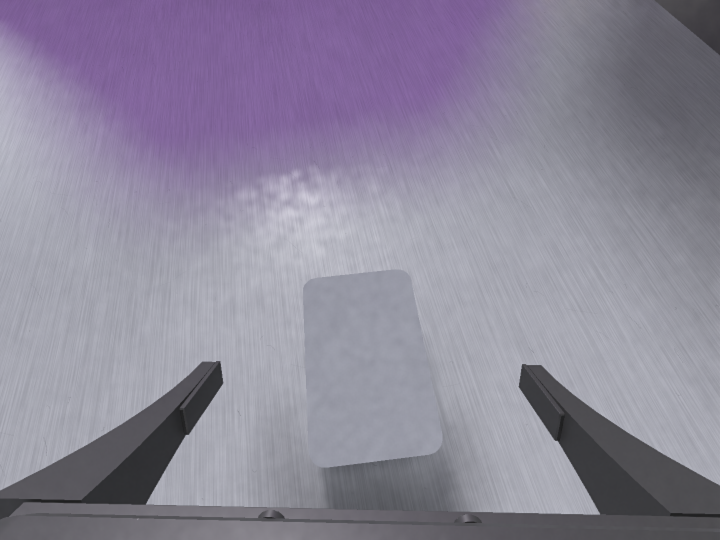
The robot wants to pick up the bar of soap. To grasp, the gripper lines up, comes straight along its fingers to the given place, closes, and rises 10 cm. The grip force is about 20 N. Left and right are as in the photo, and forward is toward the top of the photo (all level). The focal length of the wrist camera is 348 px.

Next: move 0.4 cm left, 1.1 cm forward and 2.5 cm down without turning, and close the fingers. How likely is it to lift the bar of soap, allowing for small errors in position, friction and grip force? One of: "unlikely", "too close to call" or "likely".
too close to call

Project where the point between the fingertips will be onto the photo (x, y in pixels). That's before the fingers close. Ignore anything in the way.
[361, 361]

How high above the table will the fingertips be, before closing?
2.5 cm

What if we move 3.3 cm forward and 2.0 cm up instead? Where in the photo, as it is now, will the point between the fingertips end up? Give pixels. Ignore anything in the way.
[368, 267]

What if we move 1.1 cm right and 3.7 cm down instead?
[392, 390]
